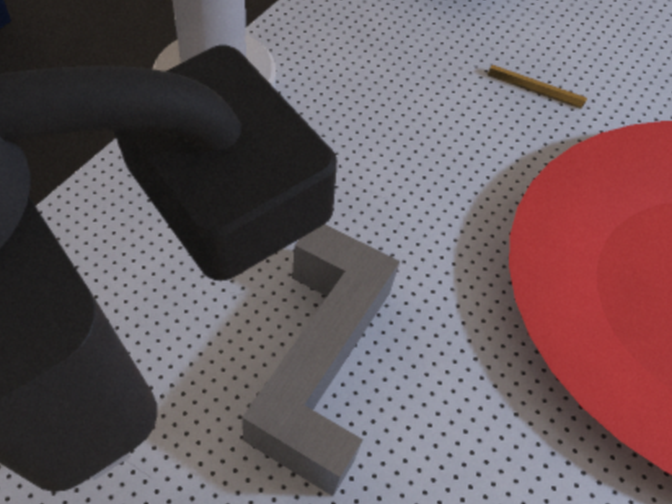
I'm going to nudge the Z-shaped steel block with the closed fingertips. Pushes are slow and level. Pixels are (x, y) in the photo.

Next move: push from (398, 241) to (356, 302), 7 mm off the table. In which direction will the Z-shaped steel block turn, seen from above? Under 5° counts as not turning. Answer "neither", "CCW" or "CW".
neither
